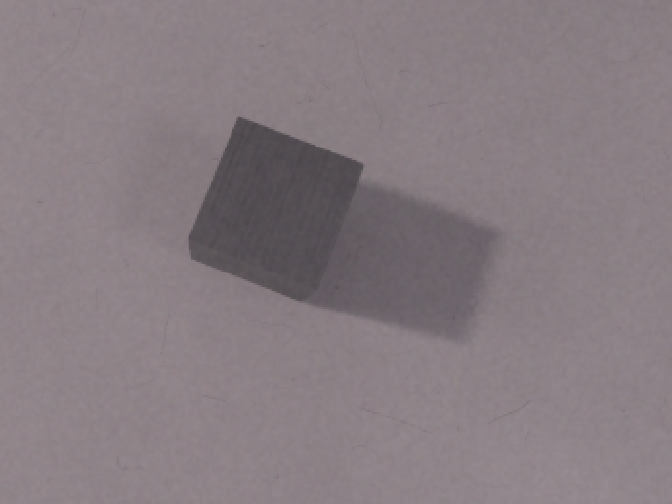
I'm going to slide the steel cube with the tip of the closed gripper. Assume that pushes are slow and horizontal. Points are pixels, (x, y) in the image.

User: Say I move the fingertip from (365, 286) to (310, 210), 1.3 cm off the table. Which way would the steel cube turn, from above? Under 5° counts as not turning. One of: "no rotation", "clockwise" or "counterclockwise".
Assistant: counterclockwise
